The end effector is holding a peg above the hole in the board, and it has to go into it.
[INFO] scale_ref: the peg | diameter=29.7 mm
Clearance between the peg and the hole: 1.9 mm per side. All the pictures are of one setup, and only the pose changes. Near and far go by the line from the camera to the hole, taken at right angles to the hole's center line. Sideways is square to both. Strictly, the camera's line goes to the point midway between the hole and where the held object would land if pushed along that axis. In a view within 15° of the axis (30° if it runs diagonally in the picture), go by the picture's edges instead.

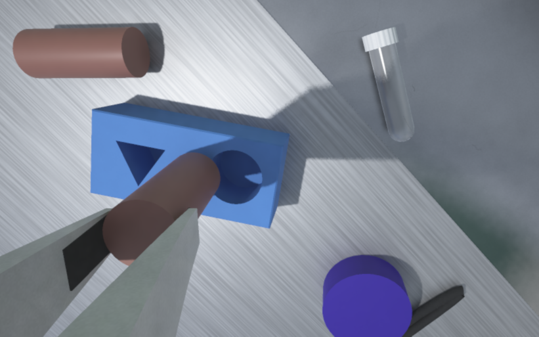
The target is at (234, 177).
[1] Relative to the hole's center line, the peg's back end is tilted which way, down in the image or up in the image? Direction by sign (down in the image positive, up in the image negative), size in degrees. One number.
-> 0

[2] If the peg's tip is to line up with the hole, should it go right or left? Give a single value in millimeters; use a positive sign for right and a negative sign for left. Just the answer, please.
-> +22.0

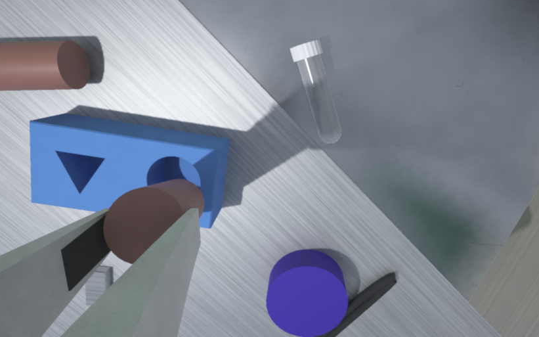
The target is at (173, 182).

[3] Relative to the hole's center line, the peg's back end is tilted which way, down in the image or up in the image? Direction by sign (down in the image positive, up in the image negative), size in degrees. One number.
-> -17

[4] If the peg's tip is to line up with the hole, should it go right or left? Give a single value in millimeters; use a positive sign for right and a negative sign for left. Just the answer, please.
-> -7.6

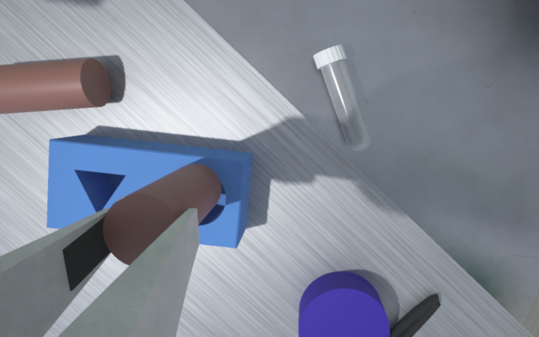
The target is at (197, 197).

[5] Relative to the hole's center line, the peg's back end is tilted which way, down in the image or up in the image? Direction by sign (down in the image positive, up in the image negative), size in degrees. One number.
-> 0

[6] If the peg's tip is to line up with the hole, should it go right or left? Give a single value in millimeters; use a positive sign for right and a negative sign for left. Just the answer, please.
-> +0.5

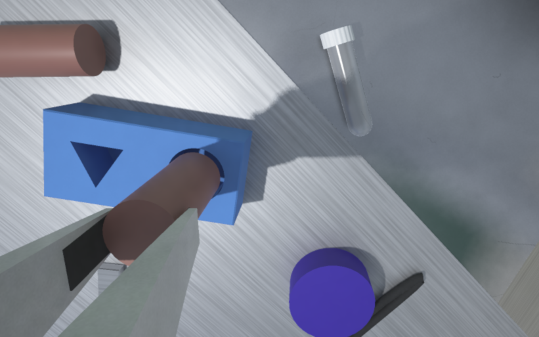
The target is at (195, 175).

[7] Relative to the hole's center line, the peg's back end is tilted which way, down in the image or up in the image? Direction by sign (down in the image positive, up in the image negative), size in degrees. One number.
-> 0

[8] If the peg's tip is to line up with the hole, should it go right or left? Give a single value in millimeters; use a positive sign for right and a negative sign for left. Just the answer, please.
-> 0.0

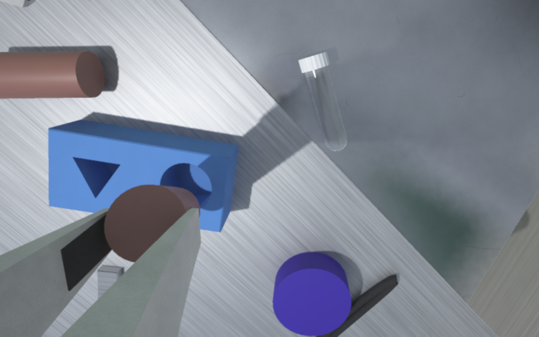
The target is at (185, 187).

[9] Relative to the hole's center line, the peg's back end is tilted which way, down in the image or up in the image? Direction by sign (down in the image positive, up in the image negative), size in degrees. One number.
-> -22

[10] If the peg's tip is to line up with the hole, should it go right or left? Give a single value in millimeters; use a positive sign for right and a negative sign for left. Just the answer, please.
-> -0.8

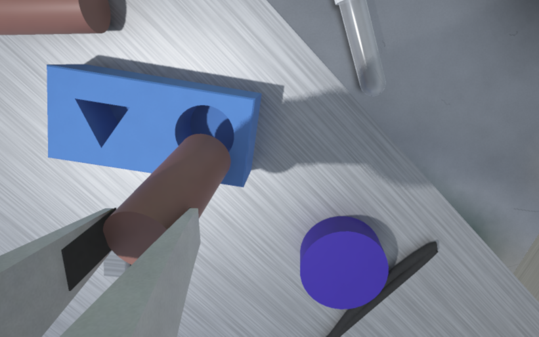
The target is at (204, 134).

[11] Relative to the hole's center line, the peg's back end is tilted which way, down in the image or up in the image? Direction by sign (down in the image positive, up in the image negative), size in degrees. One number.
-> +13

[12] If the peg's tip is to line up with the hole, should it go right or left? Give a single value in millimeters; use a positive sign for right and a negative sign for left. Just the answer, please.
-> -0.7

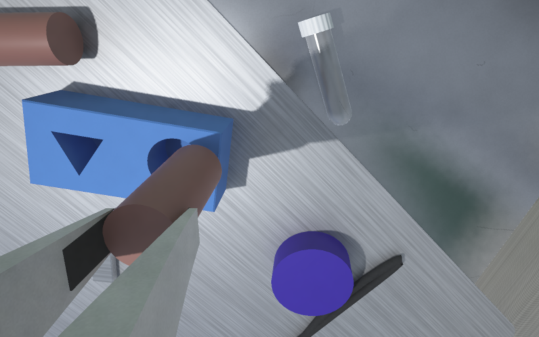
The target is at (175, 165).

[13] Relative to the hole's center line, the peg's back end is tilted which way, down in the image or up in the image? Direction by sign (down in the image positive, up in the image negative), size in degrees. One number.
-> 0

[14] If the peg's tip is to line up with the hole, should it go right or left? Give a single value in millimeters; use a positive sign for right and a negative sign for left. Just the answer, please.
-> -14.8

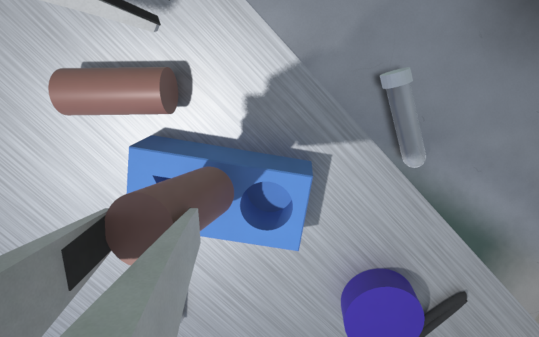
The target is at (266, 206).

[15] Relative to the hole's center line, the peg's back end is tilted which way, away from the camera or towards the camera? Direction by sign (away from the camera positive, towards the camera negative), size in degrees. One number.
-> -5

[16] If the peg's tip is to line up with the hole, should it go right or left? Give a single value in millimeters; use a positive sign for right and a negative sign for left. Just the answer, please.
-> +35.0
